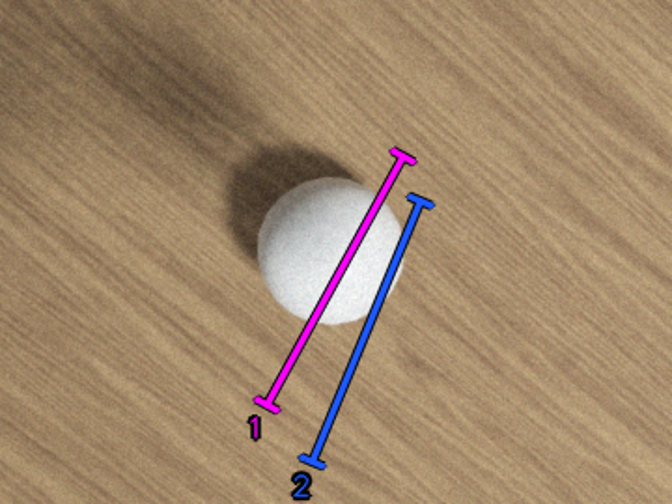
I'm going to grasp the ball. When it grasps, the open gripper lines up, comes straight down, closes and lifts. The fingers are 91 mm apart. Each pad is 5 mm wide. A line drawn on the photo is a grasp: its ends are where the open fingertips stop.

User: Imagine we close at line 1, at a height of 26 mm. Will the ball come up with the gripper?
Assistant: Yes
